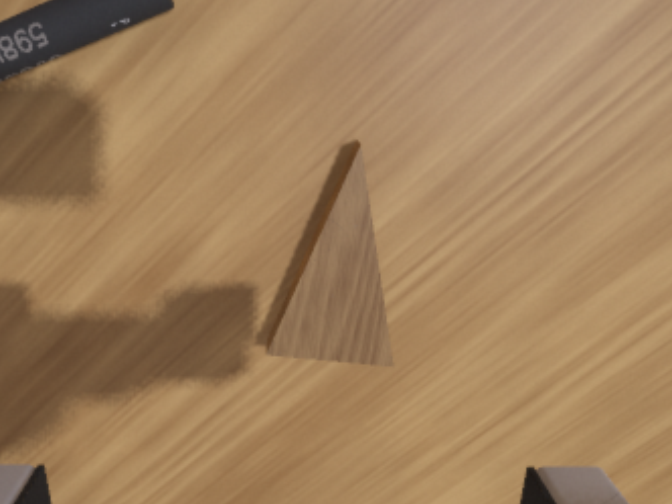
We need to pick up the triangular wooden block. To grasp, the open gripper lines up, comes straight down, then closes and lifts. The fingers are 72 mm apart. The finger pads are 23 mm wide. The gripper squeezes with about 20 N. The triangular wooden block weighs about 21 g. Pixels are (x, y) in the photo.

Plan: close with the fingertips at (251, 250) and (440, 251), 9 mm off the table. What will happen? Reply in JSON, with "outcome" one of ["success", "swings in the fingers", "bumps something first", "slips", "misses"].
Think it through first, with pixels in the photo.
Way in: clear.
The fingers overlap it by 7 mm from their tips.
Width at the pads: 31 mm
Once gripped, the pads press on it about 15° from head-on.
Weight: about 21 g
Center of mass: (337, 288), 15 mm horizontally from the middle of where it's gripped
The pads can hold that.
Answer: {"outcome": "success"}
